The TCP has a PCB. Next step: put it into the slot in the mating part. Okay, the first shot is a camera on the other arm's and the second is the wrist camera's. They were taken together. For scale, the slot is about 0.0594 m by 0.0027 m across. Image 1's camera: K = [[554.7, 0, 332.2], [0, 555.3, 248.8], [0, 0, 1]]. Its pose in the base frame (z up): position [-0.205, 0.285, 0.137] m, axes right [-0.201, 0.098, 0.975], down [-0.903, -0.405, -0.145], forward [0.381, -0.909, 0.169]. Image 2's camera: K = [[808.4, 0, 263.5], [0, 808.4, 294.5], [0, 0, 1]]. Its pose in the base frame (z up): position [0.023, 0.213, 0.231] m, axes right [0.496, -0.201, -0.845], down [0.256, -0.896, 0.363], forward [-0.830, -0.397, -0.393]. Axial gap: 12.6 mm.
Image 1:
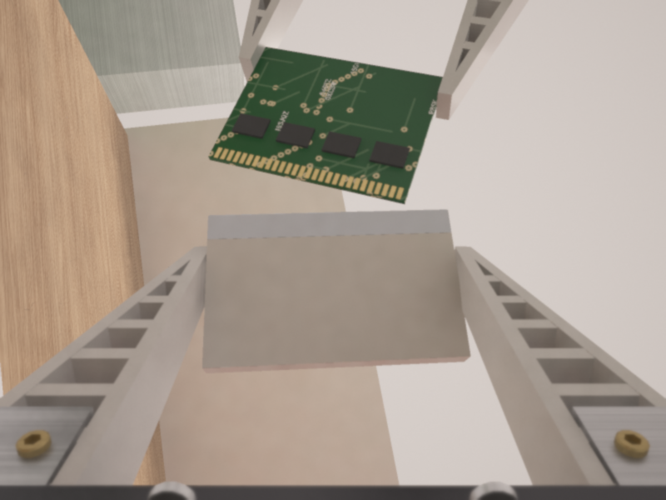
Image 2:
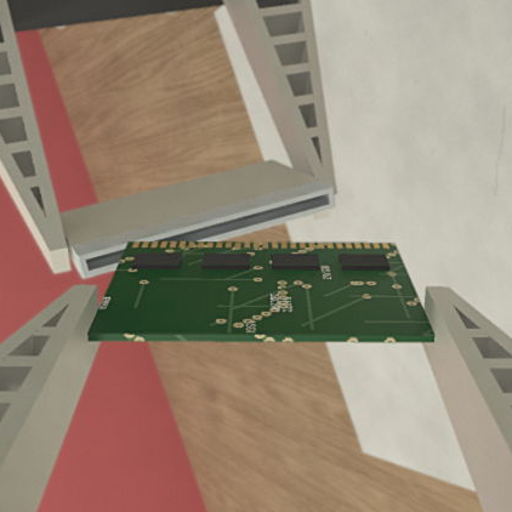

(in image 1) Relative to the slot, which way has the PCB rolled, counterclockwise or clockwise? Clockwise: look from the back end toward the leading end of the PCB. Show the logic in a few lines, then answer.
Across its leading end, its midline runs from x=211, y=159 to x=401, y=202
Matched to the slot, that would run from x=207, y=149 to x=400, y=211
So it's rolled about 9° clockwise
Answer: Clockwise
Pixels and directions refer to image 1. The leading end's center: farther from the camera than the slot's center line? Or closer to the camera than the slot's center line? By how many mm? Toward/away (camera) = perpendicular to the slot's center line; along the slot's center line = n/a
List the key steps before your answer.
Image 1: leading end at x=302, y=180, slot at x=329, y=216
Image 2: leading end at x=261, y=244, slot at x=213, y=230
Let g be the gap along the axis, d the offset away from image 1's camera, and s the offset to the right in image 1
s ≈ -6.8 mm
In image 1 it looks 10.5 mm out along the axis: 0.89 g - 0.45 d - 0.01 s = 10.5
In image 2 it looks 10.3 mm out along the axis: 0.39 g + 0.68 d - 0.62 s = 10.3
Solving: g = 12.6 mm, d = 1.7 mm
Answer: Farther, 1.7 mm
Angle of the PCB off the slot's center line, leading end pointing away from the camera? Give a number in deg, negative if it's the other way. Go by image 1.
-2
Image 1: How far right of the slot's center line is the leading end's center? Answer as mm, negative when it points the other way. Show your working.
Leading end at x=302, y=180, slot at x=329, y=216
Gap along the axis ≈ 12.6 mm
Pushed straight in, it lands at x=303, y=220
Its miss has a component of 25.5 px left
Scale that way ≈ 3.75 px/mm
Offset = 25.5 / 3.75 = 6.8 mm
Answer: -6.8
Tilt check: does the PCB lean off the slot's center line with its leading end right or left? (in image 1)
Left
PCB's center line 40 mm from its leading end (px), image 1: x=347, y=75
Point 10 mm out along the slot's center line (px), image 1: x=327, y=183
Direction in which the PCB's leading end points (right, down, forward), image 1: [-0.32, 0.85, -0.41]
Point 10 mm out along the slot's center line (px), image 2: x=227, y=241
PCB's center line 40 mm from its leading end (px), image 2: x=261, y=324
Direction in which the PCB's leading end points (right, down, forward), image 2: [0.00, -0.40, 0.92]
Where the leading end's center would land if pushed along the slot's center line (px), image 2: x=242, y=231
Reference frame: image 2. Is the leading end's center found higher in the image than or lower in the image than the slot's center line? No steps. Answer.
Lower
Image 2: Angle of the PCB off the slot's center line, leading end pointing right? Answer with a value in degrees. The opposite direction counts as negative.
21
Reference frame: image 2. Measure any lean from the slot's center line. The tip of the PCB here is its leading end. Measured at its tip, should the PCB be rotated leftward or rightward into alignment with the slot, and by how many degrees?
Leftward, 21°
